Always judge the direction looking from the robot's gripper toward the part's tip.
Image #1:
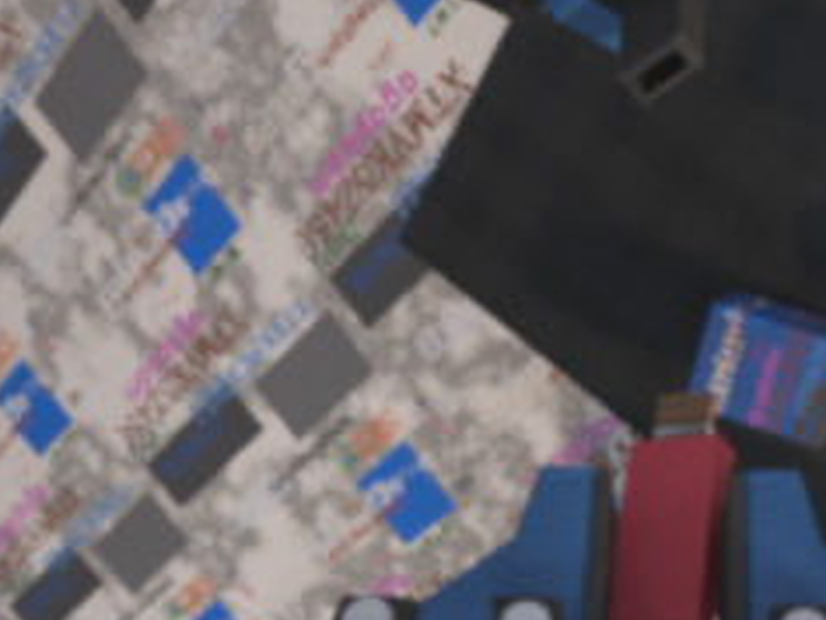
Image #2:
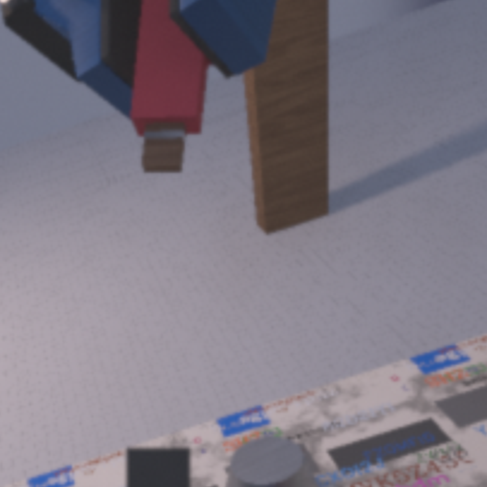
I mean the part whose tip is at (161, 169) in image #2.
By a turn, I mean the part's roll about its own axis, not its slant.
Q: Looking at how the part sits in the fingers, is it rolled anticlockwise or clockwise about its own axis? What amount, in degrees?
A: Anticlockwise, 25 degrees
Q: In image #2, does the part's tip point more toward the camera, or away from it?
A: Toward
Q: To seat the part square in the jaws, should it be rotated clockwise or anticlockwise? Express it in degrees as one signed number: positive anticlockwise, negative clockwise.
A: -25
